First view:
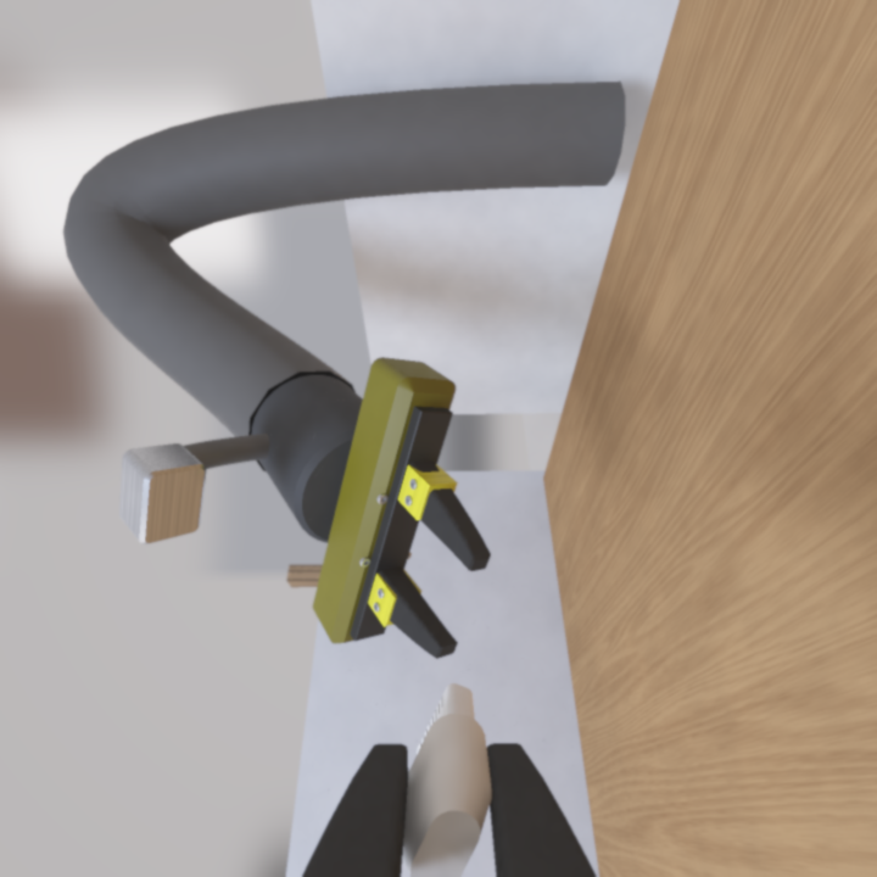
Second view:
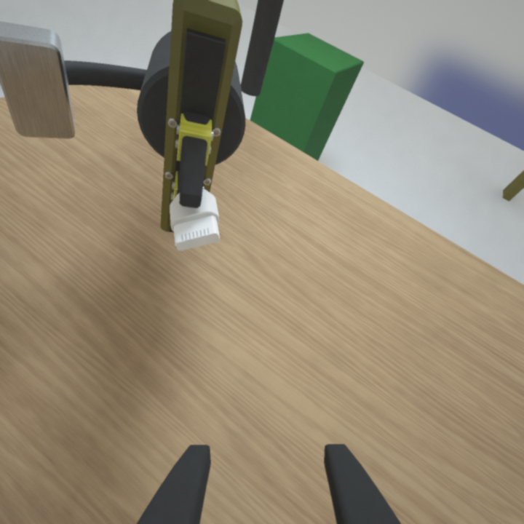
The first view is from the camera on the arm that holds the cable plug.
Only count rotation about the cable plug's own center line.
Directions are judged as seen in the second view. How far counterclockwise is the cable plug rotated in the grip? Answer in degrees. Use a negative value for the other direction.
24
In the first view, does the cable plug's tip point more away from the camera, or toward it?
away
